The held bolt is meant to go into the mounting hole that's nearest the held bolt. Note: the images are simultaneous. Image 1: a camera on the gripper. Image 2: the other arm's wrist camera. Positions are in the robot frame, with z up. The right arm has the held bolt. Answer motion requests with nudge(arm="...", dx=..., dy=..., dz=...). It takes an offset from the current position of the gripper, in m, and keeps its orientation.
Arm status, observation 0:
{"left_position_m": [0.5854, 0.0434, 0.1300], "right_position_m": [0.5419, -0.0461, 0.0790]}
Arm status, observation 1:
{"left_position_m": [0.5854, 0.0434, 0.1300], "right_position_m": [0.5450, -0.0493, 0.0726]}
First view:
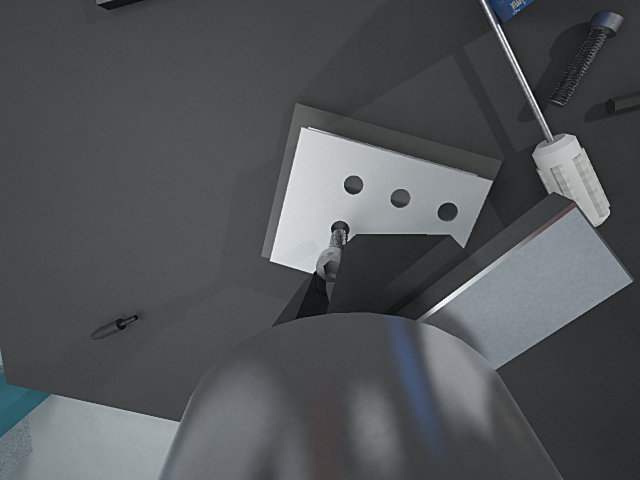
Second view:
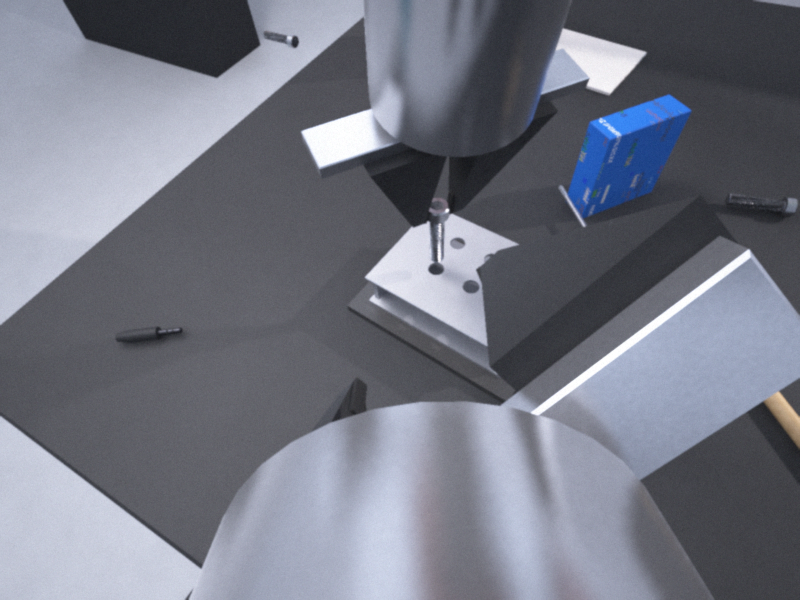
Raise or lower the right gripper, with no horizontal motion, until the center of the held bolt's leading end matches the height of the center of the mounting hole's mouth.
nudge(arm="right", dx=0.0000, dy=0.0000, dz=-0.0108)
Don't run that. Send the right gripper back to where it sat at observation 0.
nudge(arm="right", dx=-0.0031, dy=0.0032, dz=0.0064)
